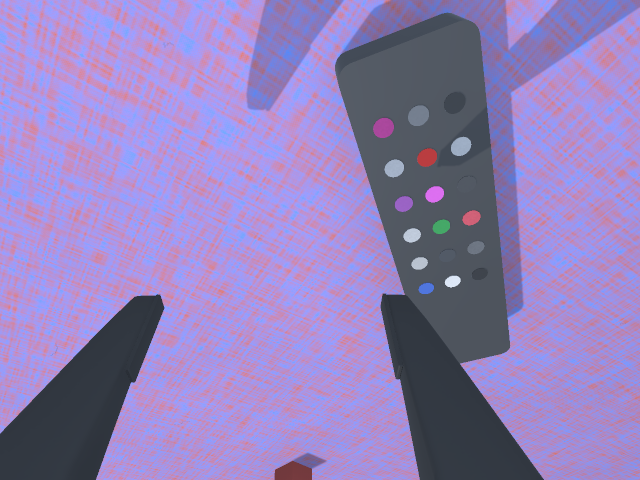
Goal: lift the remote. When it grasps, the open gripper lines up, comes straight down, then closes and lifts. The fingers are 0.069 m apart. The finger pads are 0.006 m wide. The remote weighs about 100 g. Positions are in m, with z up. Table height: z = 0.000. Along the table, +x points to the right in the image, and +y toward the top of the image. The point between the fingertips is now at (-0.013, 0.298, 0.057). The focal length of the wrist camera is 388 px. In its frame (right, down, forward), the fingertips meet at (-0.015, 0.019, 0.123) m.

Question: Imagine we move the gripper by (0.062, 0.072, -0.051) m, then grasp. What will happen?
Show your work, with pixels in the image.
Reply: Open fingertips: (354, 14) and (570, 20)
Their height above the table: 0.007 m
Way in: clear.
The fingers overlap it by 0.011 m from their tips.
They only catch its edge, so the first finger pushes it aside.
Answer: A finger catches its edge, and pushes it aside.
